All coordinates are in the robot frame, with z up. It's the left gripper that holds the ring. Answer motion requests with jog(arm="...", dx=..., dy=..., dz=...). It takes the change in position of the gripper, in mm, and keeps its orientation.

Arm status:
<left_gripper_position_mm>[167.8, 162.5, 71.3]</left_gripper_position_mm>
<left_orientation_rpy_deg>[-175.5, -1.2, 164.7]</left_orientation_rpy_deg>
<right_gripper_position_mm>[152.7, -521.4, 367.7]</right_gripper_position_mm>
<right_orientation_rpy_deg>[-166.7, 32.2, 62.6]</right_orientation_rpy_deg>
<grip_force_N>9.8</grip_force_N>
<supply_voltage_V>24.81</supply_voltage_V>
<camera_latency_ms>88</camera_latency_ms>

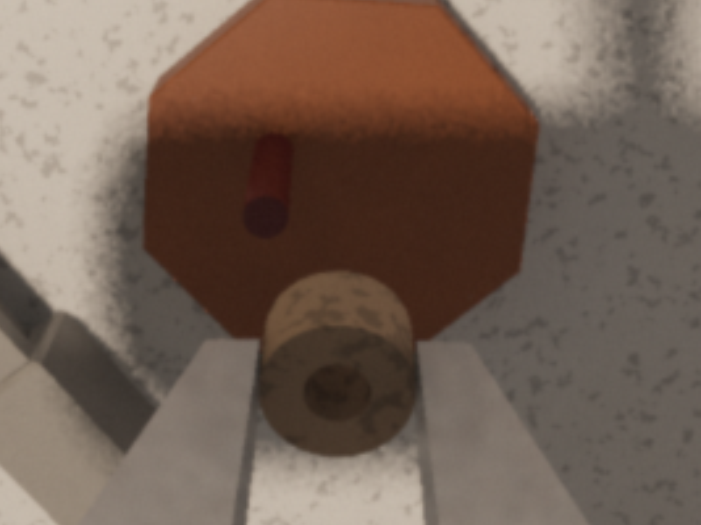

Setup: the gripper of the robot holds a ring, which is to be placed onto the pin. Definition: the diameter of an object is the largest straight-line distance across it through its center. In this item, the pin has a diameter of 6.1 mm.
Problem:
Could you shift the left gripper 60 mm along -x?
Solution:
jog(arm="left", dx=-60.0, dy=0.0, dz=0.0)
